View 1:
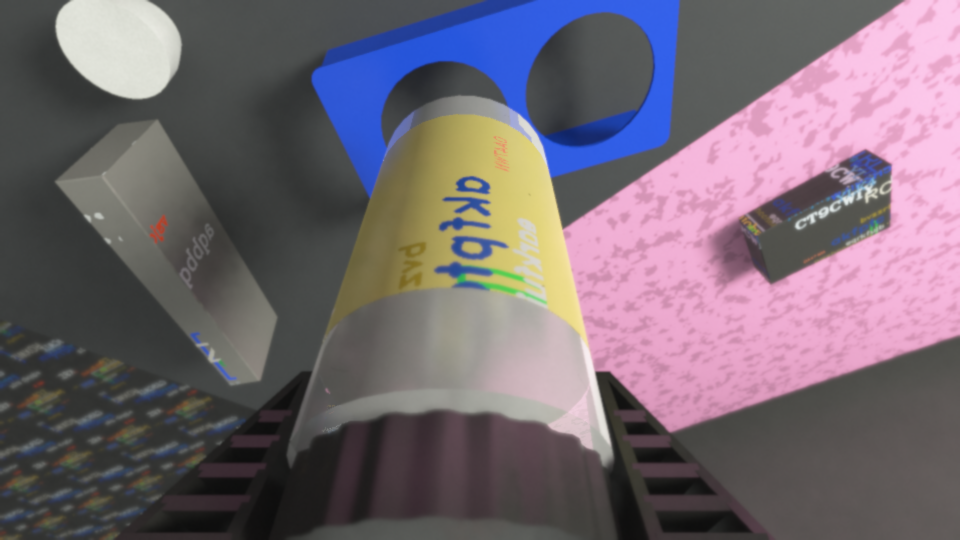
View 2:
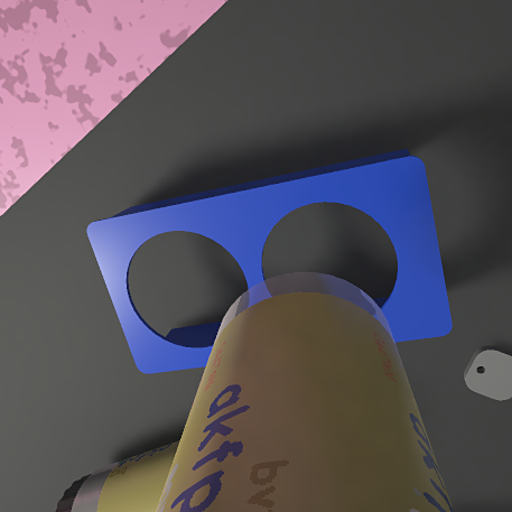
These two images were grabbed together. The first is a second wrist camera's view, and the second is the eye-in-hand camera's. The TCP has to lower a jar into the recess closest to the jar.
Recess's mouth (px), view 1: (446, 129)
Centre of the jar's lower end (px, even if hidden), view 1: (466, 173)
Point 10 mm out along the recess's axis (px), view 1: (449, 140)
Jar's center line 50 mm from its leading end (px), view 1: (461, 279)
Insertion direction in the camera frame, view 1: [-0.14, -0.67, 0.73]
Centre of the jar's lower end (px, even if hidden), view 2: (304, 349)
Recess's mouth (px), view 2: (328, 268)
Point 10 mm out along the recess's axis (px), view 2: (325, 278)
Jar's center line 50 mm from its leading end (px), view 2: (304, 499)
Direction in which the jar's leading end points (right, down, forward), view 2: [0.00, -0.27, 0.96]
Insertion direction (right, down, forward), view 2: [0.14, -0.28, 0.95]
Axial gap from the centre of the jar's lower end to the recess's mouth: 47.0 mm
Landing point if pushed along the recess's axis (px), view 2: (321, 282)
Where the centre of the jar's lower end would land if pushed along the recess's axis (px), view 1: (452, 114)
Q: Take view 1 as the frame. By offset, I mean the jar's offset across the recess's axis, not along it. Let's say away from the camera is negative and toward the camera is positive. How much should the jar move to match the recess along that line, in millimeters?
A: -5.7 mm
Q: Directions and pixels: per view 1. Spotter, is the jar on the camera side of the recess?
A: Yes
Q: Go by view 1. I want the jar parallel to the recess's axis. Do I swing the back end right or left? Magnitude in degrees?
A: Right, 8°
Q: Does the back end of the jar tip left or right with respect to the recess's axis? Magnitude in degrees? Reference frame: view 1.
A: Left, 8°
